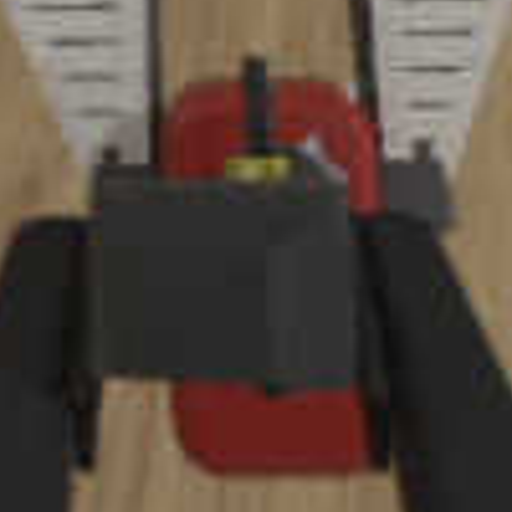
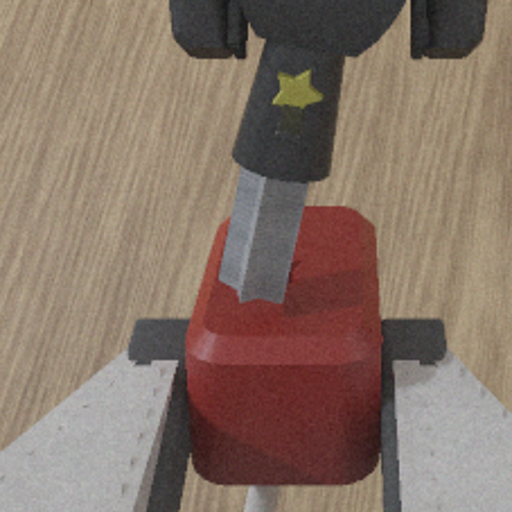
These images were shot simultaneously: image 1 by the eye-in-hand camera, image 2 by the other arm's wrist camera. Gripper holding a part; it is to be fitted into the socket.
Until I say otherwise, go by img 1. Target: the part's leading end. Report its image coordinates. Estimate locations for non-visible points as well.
(305, 173)
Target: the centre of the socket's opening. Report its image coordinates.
(296, 255)
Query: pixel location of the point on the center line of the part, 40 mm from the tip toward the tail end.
(212, 288)
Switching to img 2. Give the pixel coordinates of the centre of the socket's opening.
(271, 272)
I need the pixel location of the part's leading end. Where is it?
(254, 287)
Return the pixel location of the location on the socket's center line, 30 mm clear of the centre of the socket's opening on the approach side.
(264, 12)
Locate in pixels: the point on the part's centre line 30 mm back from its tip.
(313, 12)
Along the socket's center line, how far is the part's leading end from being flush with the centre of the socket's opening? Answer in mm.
2.4 mm
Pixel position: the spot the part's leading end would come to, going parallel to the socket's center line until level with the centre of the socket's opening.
(254, 307)
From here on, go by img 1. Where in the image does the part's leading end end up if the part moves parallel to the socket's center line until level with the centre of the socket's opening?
(303, 169)
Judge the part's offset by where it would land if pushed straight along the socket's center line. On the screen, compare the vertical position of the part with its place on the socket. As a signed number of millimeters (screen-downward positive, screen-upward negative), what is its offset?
-7.2 mm
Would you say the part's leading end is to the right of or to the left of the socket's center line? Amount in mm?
right, 0.9 mm
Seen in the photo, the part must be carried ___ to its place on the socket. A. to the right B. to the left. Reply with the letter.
B
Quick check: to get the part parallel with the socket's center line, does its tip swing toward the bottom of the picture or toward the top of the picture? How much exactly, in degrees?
down, 1.6 degrees
